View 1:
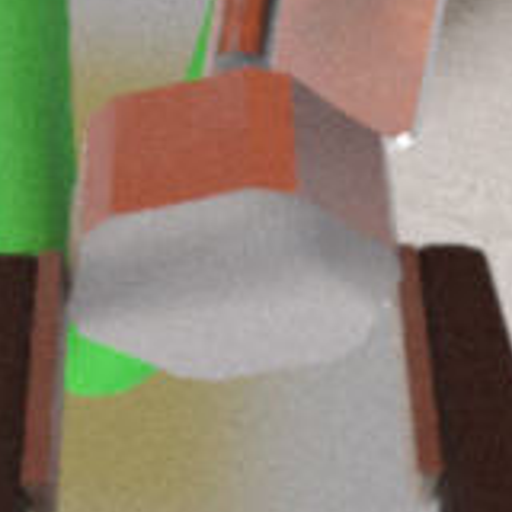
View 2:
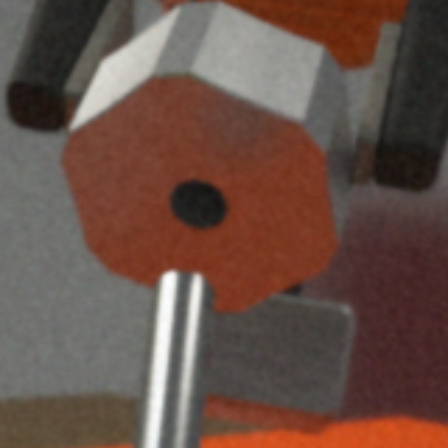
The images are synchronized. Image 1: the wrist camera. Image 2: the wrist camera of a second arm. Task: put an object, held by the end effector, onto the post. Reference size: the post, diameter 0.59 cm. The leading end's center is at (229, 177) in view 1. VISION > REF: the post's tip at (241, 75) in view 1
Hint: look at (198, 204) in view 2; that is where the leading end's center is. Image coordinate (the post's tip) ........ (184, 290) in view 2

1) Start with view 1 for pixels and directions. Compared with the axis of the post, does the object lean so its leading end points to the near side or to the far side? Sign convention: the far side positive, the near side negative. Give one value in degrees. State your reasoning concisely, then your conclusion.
Leading end at (229, 177)
10 mm back along its center line: (231, 265)
If it were straight, that would be at (215, 268)
The difference has a component of 4.3 px to the near side
At about 5.86 px/mm, that's 4.3 / 5.86 = 0.7 mm
Its tail end leans asin(0.7 / 10) = 4° that way, so its leading end points to the far side
So: 4
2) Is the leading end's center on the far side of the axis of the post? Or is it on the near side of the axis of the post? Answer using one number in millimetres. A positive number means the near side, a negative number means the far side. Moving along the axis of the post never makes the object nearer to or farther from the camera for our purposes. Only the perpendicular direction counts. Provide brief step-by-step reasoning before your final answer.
Leading end at (229, 177), post at (241, 75)
Gap along the axis ≈ 12.9 mm
Pushed straight on, it lands at (245, 70)
Its miss has a component of 6.0 px to the near side
Scale that way ≈ 6.64 px/mm
Offset = 6.0 / 6.64 = 0.9 mm
So: 0.9
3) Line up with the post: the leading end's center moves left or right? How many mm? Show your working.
Leading end at (229, 177), post at (241, 75)
Gap along the axis ≈ 12.9 mm
Pushed straight on, it lands at (245, 70)
Its miss has a component of 3.1 px right
Scale that way ≈ 10.25 px/mm
Offset = 3.1 / 10.25 = 0.3 mm
So: 0.3 mm left
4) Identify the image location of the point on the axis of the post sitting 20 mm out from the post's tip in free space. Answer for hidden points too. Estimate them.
(215, 246)
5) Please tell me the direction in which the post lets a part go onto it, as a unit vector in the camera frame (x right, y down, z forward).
[0.09, -0.86, 0.50]
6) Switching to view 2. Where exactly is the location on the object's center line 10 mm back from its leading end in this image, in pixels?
(218, 147)
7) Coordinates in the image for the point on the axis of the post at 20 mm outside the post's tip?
(199, 152)
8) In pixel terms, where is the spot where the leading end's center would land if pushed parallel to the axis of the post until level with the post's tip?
(188, 296)
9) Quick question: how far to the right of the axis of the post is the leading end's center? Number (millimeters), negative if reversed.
0.4
